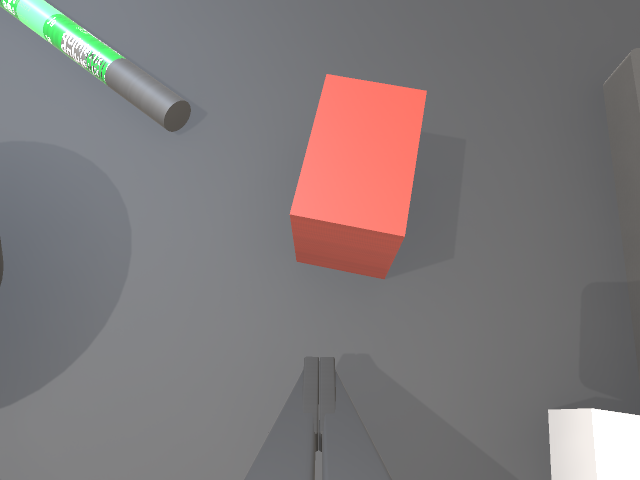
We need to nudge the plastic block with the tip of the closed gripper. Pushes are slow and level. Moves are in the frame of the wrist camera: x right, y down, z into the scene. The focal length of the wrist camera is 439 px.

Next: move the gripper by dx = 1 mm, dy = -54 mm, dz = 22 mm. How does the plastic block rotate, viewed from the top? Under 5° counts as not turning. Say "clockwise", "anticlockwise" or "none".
clockwise
